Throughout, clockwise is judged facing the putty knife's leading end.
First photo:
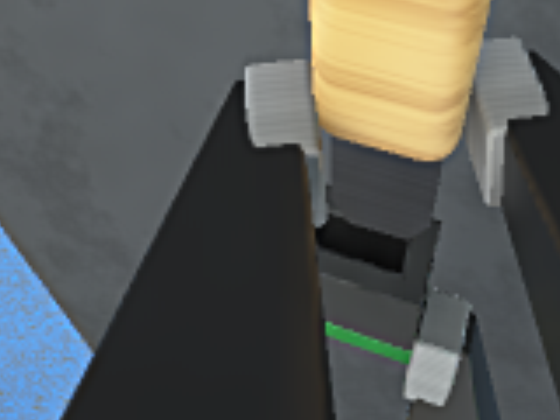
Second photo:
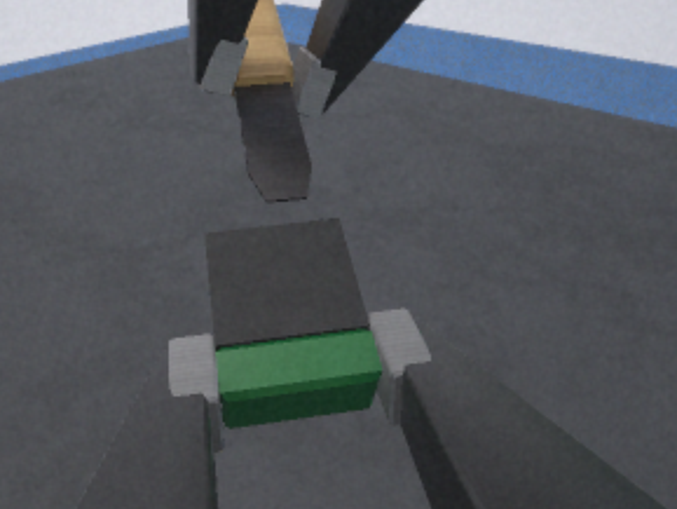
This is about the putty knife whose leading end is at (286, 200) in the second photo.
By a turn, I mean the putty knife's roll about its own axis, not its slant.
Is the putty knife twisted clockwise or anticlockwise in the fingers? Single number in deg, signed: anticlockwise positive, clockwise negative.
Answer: 23

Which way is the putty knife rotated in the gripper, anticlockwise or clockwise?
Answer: Anticlockwise
